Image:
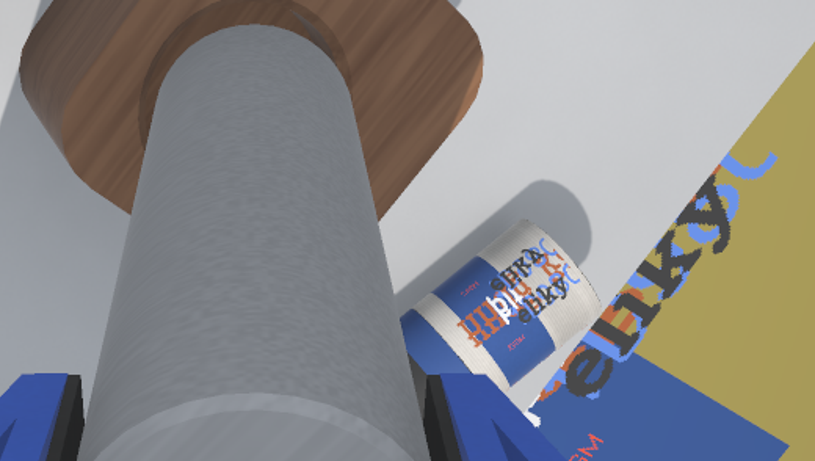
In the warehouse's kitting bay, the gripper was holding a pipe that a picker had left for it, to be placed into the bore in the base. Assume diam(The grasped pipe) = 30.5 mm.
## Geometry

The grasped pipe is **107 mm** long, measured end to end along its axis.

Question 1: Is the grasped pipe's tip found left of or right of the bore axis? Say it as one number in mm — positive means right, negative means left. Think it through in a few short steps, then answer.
Tip at (253, 124), bore at (248, 110)
Gap along the axis ≈ 6.9 mm
Pushed straight in, it lands at (238, 111)
Its miss has a component of 9.3 px left
Scale that way ≈ 6.02 px/mm
Offset = 9.3 / 6.02 = 1.5 mm
So: -1.5

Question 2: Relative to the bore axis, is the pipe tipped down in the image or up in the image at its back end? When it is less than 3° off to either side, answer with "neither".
neither

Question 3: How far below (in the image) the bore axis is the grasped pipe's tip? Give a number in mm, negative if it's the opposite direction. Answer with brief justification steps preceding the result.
Tip at (253, 124), bore at (248, 110)
Gap along the axis ≈ 6.9 mm
Pushed straight in, it lands at (238, 111)
Its miss has a component of 0.5 px down in the image
Scale that way ≈ 6.18 px/mm
Offset = 0.5 / 6.18 = 0.1 mm
So: 0.1

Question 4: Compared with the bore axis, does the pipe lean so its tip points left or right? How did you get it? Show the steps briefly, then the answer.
Tip at (253, 124)
50 mm back along its center line: (253, 261)
If it were straight, that would be at (395, 250)
The difference has a component of 133.4 px left
At about 7.84 px/mm, that's 133.4 / 7.84 = 17.0 mm
Its back end leans asin(17.0 / 50) = 20° that way, so its tip points right
So: Right

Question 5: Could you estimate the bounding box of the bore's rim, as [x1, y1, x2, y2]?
[147, 3, 343, 208]

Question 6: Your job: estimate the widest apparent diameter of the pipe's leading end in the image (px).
199 px

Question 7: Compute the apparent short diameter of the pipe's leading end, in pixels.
192 px

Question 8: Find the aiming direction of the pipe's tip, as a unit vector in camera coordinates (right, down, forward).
[0.00, -0.50, 0.87]

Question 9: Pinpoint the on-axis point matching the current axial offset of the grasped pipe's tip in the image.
(263, 123)
